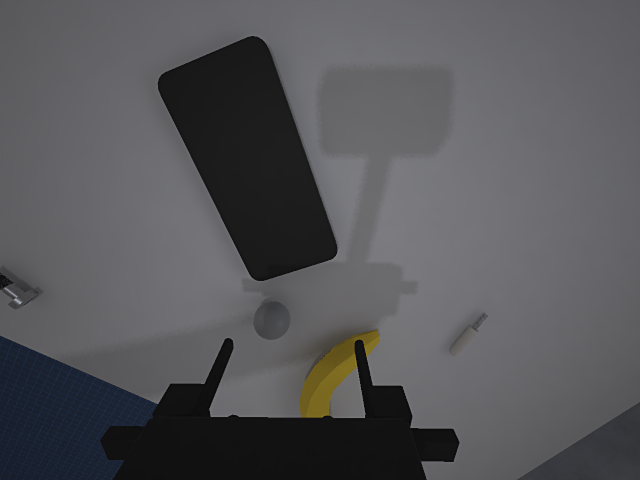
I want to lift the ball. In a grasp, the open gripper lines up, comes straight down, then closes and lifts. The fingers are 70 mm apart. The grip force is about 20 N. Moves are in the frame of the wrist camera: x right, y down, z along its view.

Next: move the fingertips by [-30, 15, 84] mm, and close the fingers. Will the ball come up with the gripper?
Yes.

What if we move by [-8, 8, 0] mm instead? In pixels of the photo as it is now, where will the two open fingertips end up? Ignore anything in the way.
[219, 358] and [340, 359]

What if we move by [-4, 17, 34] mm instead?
[243, 348] and [342, 349]
